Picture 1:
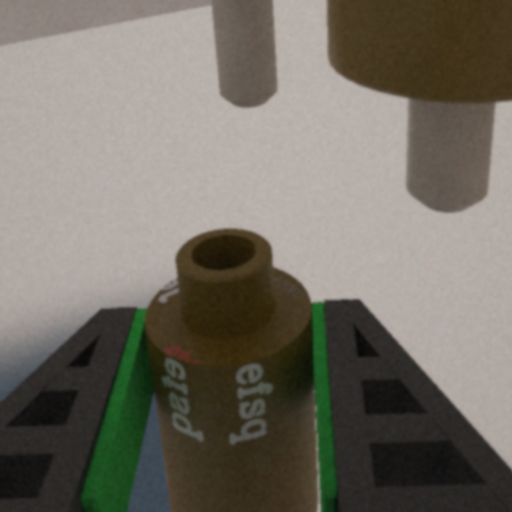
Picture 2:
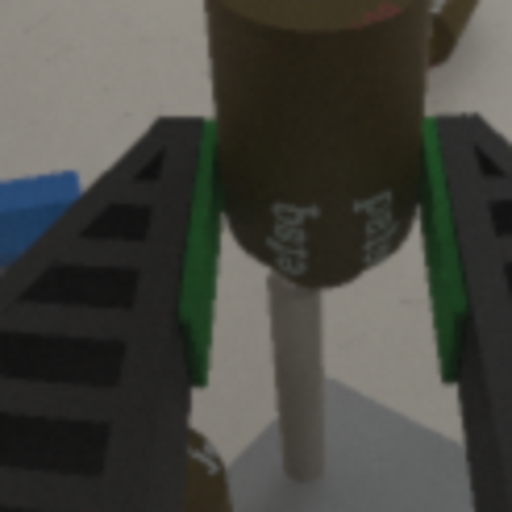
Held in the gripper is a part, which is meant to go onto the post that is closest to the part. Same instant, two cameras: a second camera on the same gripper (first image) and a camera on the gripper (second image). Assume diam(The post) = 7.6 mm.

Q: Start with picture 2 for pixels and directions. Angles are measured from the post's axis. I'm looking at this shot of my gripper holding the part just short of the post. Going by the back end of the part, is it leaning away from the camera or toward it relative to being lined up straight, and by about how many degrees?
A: Toward the camera, 3°

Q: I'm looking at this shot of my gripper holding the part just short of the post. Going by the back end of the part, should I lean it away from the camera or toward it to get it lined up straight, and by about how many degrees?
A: Away from the camera, 3°

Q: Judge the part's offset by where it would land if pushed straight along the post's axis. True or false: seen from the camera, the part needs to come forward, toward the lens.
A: False

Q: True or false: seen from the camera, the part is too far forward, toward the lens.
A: True

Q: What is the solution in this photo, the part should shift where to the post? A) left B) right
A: A

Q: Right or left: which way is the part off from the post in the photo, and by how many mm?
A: Right, 3.6 mm
